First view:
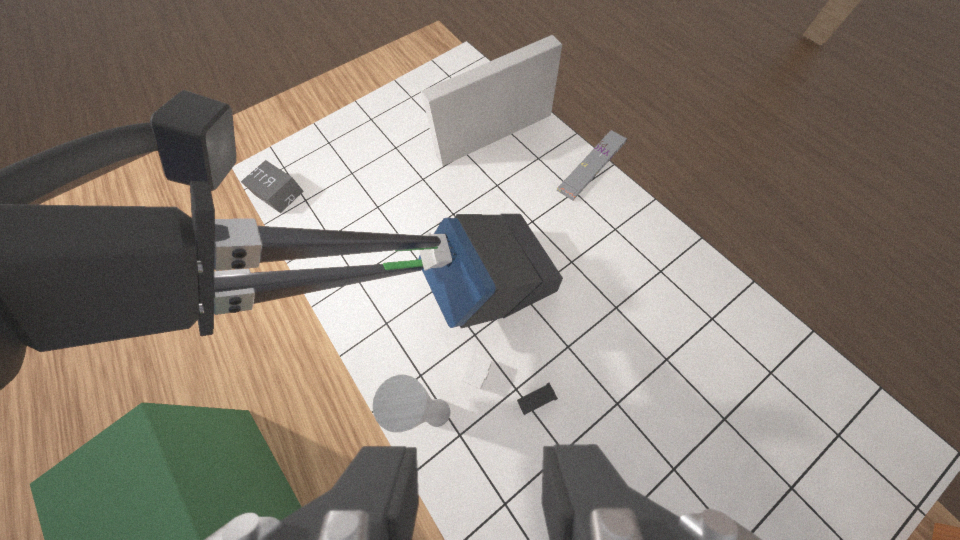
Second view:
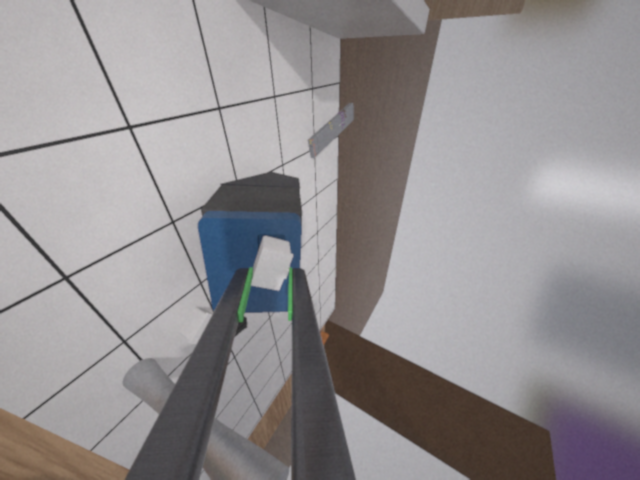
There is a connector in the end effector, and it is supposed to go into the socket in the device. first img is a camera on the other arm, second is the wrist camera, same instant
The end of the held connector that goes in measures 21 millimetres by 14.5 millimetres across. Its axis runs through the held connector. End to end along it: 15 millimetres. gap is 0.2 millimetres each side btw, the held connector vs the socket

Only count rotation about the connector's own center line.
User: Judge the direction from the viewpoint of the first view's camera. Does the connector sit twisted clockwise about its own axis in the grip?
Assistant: yes
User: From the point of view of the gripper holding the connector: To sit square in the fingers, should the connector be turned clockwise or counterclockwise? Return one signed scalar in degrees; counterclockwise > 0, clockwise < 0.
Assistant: 18
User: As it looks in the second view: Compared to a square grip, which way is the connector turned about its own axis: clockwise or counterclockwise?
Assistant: clockwise
